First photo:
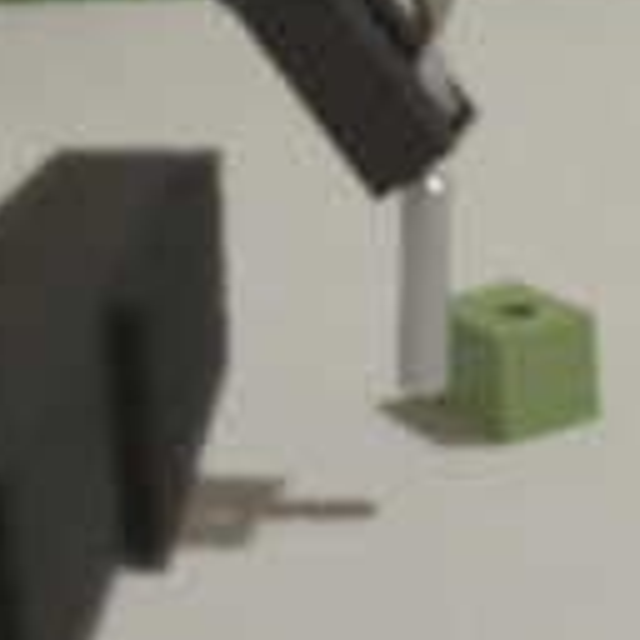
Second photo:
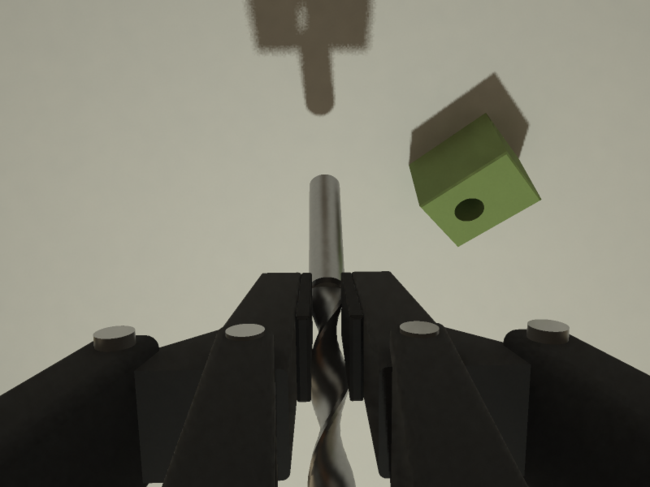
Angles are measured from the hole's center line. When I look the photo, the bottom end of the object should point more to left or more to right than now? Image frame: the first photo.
right
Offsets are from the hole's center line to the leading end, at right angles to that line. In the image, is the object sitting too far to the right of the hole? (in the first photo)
No
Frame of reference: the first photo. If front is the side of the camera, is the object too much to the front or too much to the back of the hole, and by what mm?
Too much to the front, 36.7 mm.
